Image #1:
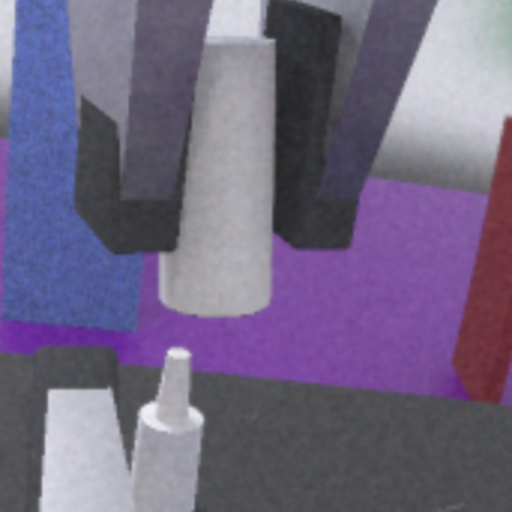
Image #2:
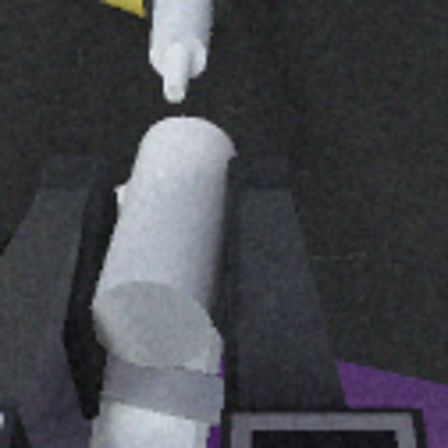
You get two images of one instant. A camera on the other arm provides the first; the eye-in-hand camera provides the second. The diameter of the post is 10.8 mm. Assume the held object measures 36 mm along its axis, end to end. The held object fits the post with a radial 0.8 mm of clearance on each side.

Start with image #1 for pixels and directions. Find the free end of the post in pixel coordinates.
[179, 353]
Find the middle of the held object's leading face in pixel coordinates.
[215, 300]
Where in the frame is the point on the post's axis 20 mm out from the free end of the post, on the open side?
[194, 224]
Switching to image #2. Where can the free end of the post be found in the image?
[174, 93]
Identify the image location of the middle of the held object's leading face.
[188, 157]
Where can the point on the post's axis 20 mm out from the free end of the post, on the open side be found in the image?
[166, 175]
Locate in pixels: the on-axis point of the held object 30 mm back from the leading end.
[158, 290]
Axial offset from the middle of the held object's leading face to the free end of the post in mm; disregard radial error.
10 mm
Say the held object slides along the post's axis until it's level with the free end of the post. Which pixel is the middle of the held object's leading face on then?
[191, 116]
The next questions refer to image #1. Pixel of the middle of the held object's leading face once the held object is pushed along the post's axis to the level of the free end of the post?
[206, 366]
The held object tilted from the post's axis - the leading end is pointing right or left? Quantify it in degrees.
Right, 6°
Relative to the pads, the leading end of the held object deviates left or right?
Right
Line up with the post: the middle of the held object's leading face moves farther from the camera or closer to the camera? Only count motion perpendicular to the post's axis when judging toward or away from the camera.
Farther
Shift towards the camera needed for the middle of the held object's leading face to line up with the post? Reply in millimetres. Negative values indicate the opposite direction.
-3
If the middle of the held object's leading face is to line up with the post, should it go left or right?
Left
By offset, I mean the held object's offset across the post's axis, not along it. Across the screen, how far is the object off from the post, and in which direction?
4 mm to the right
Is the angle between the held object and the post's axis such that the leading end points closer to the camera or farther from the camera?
Closer
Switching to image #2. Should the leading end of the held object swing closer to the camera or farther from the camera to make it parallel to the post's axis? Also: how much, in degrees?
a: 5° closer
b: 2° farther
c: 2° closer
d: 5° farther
a
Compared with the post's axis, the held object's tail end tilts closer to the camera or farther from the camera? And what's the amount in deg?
Closer, 5°
